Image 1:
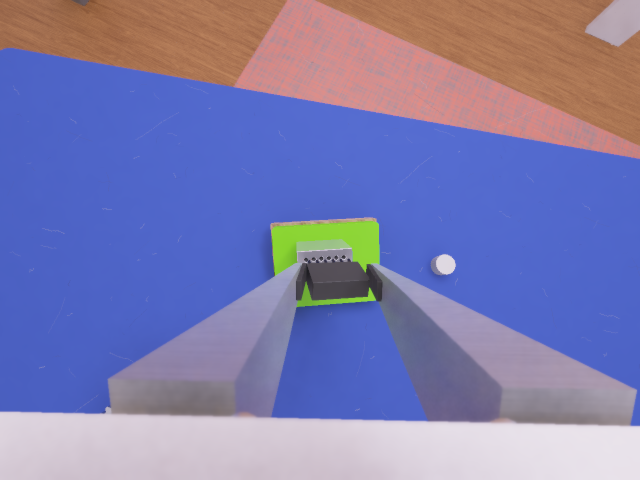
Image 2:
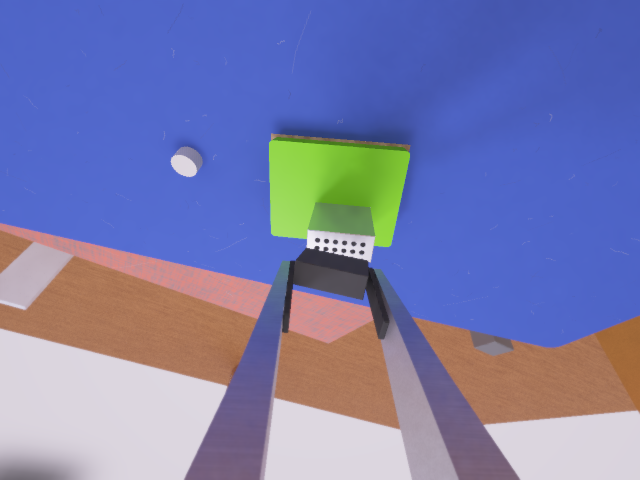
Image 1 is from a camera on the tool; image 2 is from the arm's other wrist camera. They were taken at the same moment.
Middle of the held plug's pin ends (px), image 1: (328, 264)
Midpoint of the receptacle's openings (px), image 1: (325, 262)
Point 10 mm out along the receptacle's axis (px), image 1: (326, 265)
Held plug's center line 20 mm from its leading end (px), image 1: (336, 280)
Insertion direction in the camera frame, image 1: [-0.09, -0.14, 0.99]
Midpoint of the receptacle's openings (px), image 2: (339, 246)
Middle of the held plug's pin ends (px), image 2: (336, 259)
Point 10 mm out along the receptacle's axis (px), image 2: (339, 255)
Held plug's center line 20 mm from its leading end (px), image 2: (332, 272)
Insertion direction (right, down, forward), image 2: [0.09, -0.47, 0.88]
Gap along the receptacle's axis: 11.7 mm
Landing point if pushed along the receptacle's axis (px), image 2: (337, 248)
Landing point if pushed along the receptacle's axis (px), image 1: (326, 260)
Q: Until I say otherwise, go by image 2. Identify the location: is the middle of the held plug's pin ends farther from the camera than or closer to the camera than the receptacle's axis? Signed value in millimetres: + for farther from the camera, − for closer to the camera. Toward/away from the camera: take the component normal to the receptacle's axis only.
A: 1.3
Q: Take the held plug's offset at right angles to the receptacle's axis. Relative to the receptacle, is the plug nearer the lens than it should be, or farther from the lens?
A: Farther
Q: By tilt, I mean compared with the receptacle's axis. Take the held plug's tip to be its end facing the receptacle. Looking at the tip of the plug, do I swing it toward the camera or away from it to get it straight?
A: Toward
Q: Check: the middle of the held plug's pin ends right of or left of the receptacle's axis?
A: Left
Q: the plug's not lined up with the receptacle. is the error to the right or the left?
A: to the left
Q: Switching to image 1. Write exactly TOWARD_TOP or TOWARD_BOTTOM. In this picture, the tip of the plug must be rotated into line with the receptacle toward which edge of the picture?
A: TOWARD_BOTTOM
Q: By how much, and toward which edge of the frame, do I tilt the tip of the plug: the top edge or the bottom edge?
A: 14° toward the bottom edge
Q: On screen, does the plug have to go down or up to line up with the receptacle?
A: Down
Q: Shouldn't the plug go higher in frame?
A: No
